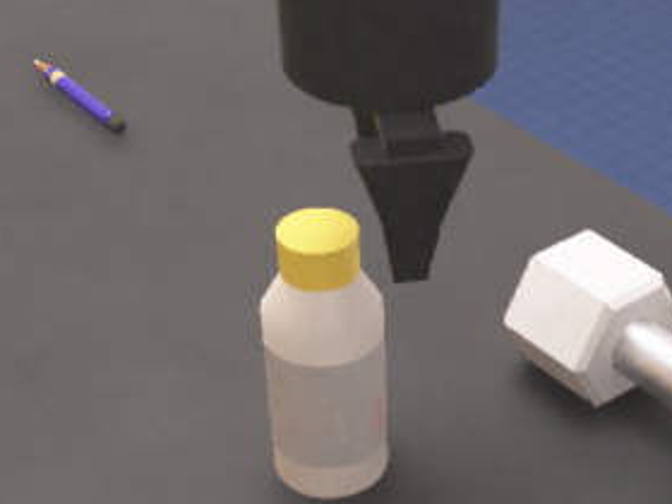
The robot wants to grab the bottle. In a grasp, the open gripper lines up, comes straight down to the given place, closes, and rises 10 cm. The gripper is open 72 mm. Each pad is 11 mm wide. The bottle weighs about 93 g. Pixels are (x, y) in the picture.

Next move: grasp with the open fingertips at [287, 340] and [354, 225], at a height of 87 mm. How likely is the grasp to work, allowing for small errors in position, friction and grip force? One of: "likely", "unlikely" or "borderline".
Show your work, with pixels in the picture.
Way in: clear.
The fingers overlap it by 18 mm from their tips.
Width at the pads: 28 mm
Once gripped, the pads press on it head-on.
Weight: about 93 g
Center of mass: [325, 366], 2 mm horizontally from the middle of where it's gripped
The pads can hold that.
Answer: likely
